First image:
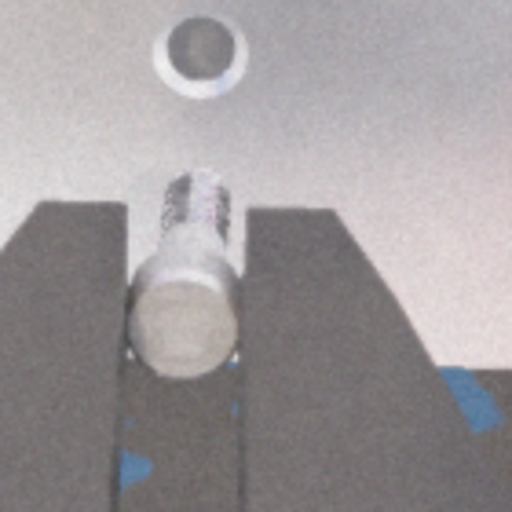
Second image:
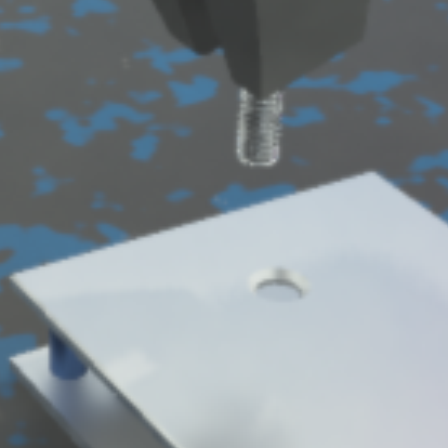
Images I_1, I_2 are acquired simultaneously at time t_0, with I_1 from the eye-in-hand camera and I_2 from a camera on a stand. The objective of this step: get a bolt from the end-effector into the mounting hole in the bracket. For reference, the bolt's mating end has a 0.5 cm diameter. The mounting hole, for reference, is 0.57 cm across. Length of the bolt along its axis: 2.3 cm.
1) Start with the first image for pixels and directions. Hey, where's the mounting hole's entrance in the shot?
(200, 53)

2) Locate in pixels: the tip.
(198, 198)

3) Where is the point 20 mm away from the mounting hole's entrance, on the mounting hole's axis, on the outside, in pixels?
(195, 142)

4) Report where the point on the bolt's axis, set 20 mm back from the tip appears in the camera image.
(184, 311)

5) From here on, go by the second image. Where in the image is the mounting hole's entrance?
(279, 284)

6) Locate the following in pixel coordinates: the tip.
(257, 156)

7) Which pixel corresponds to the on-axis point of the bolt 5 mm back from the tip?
(260, 118)

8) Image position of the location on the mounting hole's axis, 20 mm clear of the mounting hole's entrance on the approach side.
(288, 142)

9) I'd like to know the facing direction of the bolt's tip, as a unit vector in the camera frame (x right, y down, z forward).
[0.00, 0.91, 0.41]

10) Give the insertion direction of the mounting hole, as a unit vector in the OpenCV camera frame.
[0.02, 0.90, 0.44]

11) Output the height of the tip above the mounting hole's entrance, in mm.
19 mm

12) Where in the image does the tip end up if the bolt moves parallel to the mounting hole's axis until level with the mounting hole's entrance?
(249, 295)

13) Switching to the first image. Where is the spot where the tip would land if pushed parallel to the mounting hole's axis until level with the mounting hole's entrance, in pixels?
(203, 106)

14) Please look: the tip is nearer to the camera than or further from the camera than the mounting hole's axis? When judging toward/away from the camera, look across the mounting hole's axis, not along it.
Further
